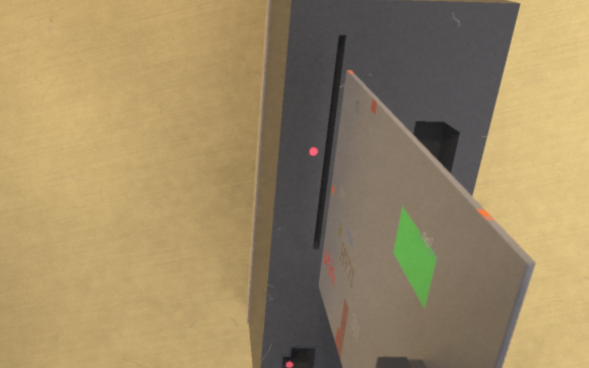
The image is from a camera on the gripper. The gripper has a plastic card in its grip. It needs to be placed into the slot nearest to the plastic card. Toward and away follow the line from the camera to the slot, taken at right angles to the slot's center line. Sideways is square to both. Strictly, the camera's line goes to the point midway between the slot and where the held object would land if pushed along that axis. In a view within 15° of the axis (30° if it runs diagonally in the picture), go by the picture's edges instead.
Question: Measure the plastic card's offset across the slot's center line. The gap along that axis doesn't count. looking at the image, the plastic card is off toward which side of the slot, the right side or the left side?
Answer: the left side
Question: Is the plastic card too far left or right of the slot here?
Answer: left
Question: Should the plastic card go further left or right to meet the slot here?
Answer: right
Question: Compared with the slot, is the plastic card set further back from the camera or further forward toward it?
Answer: Further back
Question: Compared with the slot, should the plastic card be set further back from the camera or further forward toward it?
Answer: Further forward
